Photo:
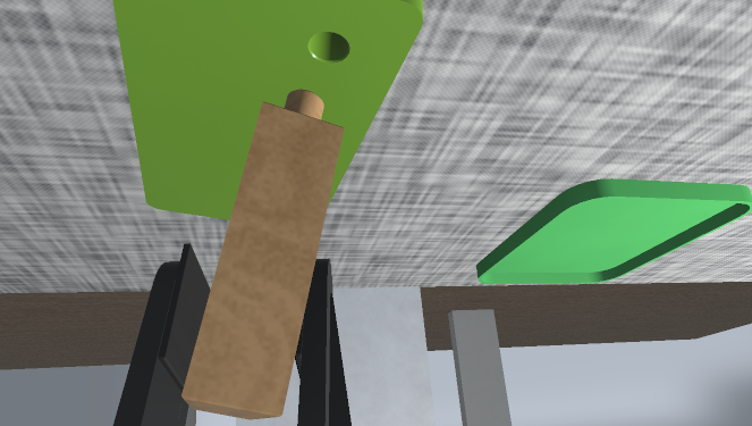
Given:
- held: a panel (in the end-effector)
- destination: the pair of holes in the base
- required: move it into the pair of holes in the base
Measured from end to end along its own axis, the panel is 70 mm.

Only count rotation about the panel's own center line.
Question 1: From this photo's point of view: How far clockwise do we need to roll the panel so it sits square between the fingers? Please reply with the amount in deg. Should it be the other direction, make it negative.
-16
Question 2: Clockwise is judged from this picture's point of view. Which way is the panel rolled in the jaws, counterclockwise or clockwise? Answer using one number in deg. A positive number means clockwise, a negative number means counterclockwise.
+16
